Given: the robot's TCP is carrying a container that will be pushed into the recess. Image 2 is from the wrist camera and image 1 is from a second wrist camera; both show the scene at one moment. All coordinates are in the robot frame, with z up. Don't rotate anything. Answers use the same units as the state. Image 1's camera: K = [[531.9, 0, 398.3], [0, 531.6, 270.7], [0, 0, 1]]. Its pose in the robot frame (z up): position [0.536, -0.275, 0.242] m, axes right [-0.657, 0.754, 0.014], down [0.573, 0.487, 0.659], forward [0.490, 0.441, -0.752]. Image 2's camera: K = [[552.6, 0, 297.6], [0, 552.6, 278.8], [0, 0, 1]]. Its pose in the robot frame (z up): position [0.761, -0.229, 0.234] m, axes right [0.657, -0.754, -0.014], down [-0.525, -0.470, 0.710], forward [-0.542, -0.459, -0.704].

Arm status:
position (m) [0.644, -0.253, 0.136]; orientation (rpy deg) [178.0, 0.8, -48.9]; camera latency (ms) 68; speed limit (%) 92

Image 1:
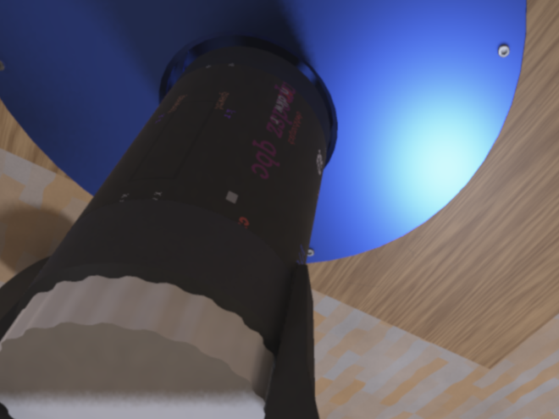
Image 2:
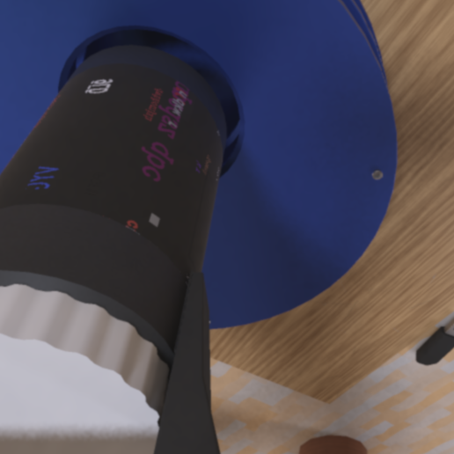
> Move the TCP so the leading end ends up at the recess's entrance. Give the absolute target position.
[0.646, -0.254, 0.135]
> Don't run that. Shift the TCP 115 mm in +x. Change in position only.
[0.115, 0.000, 0.000]
